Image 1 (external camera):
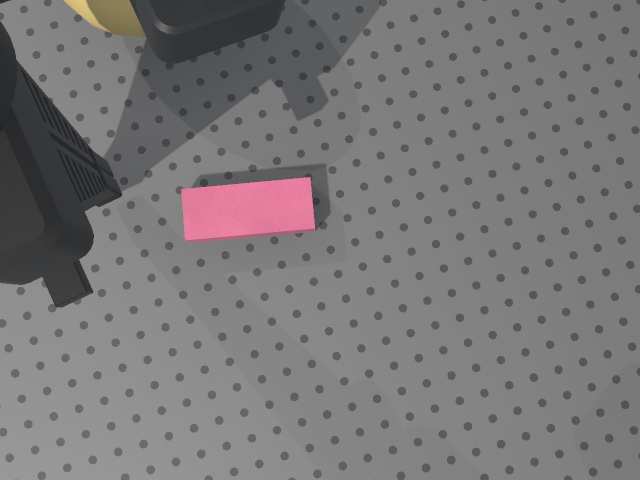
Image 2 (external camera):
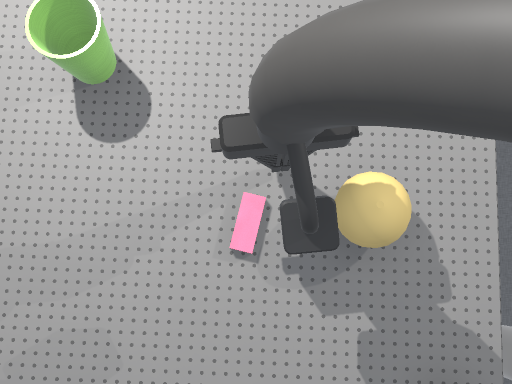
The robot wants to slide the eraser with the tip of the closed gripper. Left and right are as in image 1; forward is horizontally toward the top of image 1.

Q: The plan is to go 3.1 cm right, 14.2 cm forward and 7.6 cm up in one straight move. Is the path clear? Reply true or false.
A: false
